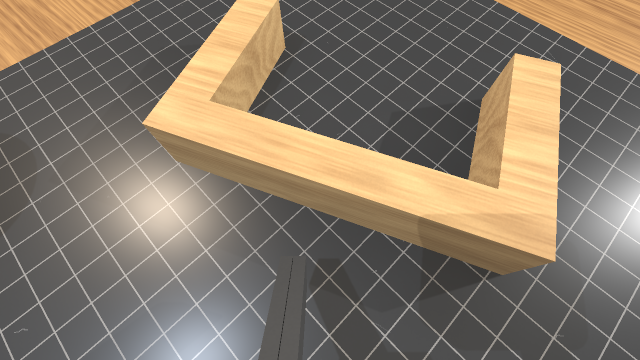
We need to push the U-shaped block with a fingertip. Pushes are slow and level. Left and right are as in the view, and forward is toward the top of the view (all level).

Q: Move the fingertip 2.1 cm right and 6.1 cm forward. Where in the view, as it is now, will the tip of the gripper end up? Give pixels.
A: [345, 129]

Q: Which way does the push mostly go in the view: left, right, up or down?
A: up

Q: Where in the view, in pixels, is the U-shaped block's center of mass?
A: [348, 138]

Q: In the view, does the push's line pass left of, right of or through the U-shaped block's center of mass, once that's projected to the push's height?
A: Through it

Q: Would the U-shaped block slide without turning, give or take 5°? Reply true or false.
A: true

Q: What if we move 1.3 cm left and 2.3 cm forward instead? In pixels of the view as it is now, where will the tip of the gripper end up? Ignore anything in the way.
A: [263, 210]

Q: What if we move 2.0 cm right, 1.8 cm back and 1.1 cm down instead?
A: [349, 327]
